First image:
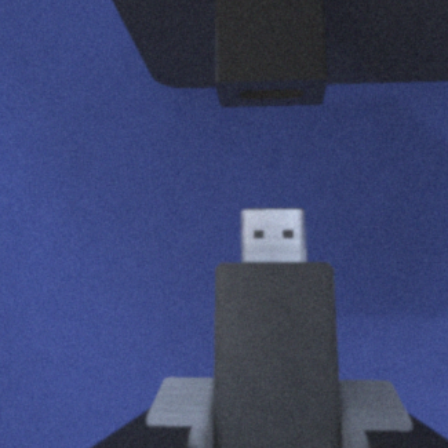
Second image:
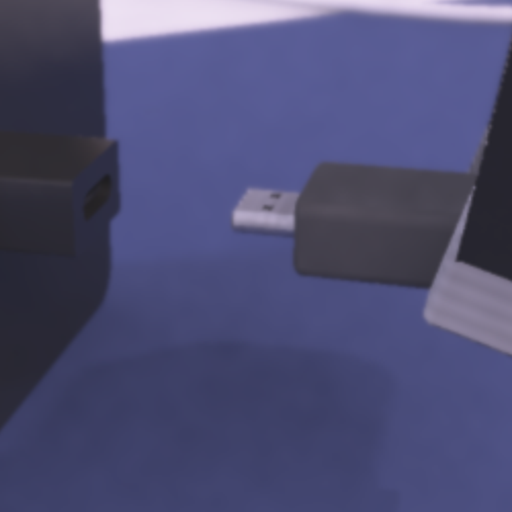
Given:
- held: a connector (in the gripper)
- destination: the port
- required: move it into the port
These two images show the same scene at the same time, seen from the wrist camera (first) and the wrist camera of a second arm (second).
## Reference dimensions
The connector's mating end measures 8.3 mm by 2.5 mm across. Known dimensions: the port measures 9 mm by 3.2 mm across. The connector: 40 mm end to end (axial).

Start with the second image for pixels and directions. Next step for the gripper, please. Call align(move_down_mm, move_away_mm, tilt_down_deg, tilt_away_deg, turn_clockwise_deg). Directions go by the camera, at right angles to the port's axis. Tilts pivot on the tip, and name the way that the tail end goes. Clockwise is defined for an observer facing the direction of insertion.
align(0.0, 0.0, 0, 0, 0)
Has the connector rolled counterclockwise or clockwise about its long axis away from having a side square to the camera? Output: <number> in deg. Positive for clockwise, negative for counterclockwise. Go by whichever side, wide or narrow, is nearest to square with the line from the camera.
-22
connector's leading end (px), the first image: [273, 209]
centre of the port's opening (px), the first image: [271, 94]
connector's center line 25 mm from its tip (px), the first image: [276, 424]
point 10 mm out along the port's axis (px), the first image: [272, 164]
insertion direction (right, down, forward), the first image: [0.00, -0.96, 0.29]
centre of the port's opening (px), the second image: [97, 196]
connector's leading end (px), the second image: [240, 210]
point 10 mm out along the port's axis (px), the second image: [185, 204]
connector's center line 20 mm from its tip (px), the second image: [435, 228]
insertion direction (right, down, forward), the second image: [-0.94, -0.08, 0.32]
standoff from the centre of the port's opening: 16 mm
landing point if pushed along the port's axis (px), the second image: [97, 196]
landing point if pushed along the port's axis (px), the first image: [271, 94]
